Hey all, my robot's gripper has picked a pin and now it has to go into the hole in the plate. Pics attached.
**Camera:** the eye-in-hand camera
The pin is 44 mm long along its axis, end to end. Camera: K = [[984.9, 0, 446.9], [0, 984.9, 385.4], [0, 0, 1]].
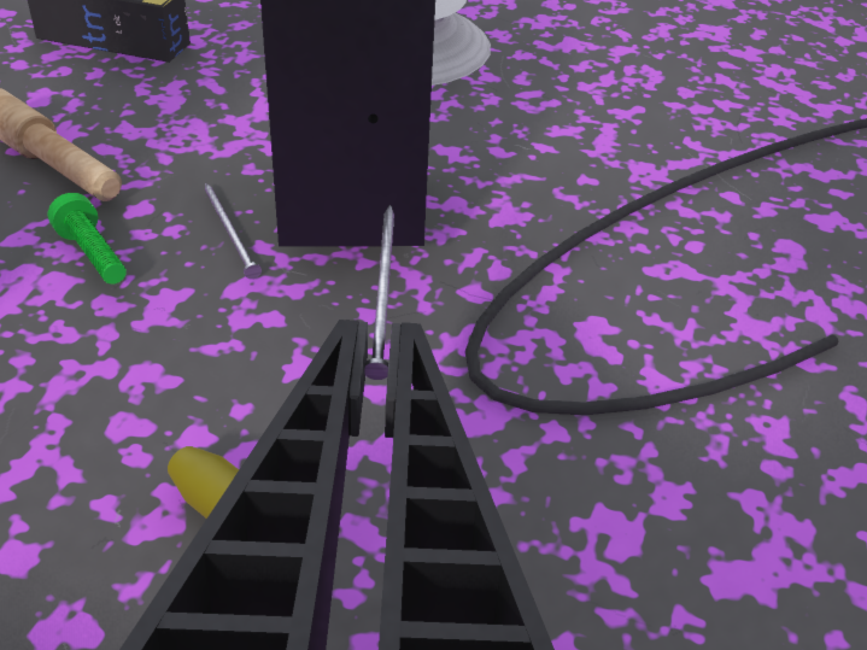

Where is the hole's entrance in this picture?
(373, 118)

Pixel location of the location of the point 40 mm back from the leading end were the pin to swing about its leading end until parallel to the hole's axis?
(400, 336)

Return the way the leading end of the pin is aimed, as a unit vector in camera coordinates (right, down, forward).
[0.01, -0.75, 0.67]

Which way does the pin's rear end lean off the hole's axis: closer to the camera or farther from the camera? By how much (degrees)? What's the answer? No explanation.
Farther, 5 degrees

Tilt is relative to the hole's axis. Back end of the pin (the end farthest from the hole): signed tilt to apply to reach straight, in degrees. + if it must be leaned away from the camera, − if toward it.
-5°

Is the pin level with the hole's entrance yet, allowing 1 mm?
No

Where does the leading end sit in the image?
(389, 205)

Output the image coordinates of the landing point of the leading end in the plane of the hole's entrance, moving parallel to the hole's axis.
(382, 118)
